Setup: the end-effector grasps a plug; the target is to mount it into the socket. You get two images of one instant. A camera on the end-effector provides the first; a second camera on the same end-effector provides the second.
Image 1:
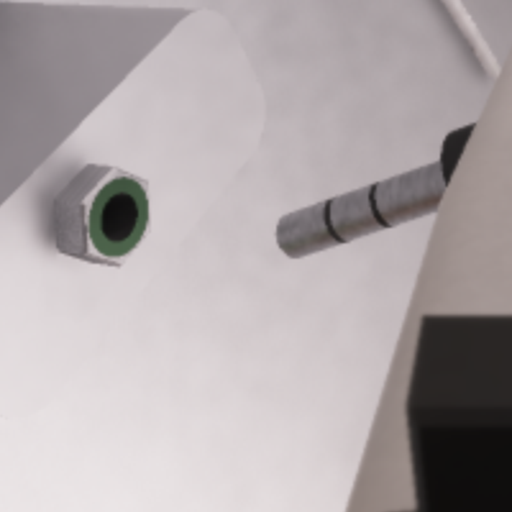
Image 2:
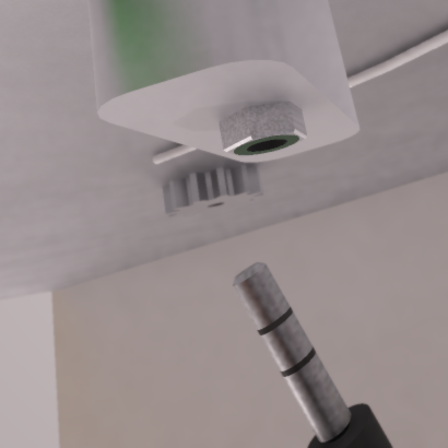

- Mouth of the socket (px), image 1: (119, 217)
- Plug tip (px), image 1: (286, 238)
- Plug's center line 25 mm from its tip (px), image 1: (436, 186)
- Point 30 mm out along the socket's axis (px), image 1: (300, 239)
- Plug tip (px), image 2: (246, 269)
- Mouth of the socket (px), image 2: (267, 145)
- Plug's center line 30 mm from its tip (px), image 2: (338, 432)
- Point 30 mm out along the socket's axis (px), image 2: (304, 343)
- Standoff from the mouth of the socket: 1.76 cm
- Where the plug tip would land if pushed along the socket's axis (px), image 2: (229, 167)
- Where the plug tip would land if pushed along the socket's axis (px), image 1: (187, 226)
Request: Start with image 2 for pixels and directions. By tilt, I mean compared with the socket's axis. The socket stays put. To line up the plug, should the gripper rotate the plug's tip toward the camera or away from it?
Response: Rotate the tip 9° away from the camera.
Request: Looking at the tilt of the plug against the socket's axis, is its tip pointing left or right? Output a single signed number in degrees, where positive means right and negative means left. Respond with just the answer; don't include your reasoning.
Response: -19
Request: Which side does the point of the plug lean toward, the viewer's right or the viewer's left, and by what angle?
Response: The viewer's left, 19°
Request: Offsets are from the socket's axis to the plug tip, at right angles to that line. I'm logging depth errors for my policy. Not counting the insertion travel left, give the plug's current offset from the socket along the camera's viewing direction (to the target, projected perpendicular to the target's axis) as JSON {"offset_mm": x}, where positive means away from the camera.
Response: {"offset_mm": 11.6}
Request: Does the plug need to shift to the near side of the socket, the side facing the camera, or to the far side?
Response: near
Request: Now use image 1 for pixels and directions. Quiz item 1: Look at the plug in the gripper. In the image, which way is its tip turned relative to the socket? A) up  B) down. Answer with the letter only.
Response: B
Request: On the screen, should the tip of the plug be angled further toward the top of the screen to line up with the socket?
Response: Yes
